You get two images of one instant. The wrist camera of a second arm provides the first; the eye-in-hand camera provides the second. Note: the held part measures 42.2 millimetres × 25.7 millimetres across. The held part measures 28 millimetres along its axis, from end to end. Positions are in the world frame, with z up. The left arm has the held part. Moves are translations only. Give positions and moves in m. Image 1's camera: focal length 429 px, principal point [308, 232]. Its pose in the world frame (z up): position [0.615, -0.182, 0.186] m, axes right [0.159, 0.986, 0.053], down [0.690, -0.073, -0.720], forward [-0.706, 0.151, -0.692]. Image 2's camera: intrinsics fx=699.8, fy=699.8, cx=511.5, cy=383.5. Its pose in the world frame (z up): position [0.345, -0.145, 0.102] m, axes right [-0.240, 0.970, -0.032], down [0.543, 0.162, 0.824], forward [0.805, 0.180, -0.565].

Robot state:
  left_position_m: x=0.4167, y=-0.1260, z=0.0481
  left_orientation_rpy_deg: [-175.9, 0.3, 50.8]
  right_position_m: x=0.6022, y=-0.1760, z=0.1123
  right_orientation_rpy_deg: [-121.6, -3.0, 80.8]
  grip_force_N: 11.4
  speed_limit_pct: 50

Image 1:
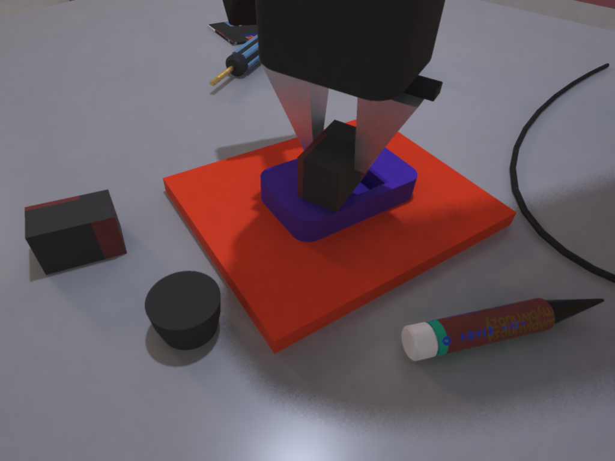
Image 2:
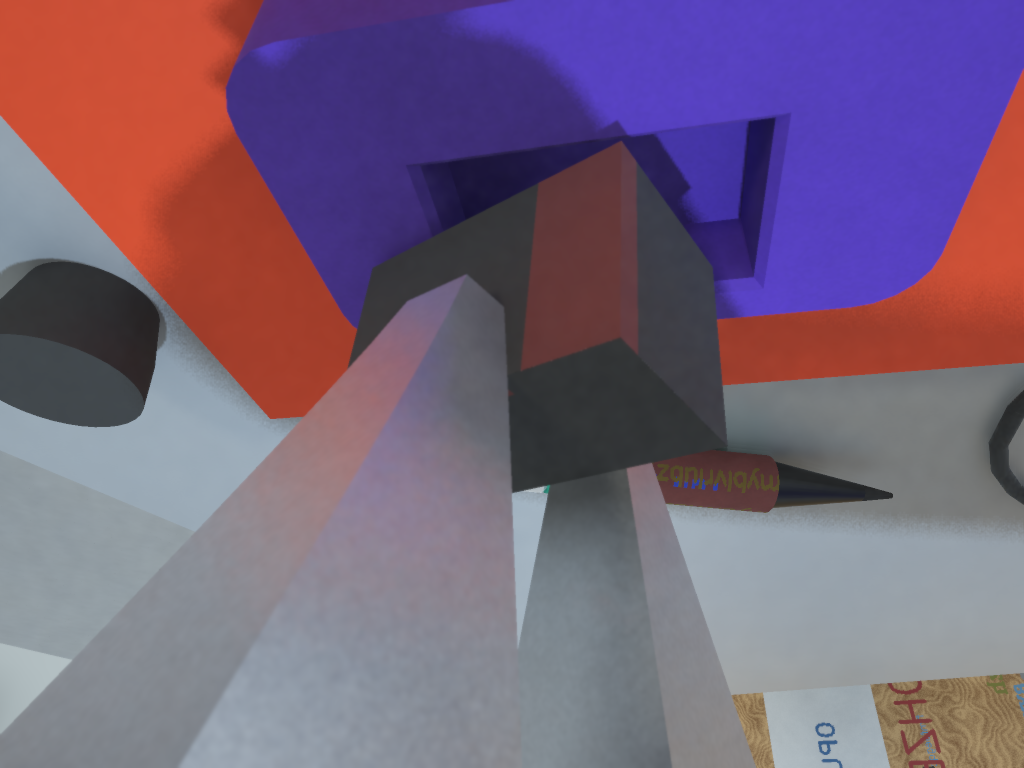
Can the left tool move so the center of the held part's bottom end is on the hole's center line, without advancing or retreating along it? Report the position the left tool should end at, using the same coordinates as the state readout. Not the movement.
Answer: x=0.4103, y=-0.1186, z=0.0481
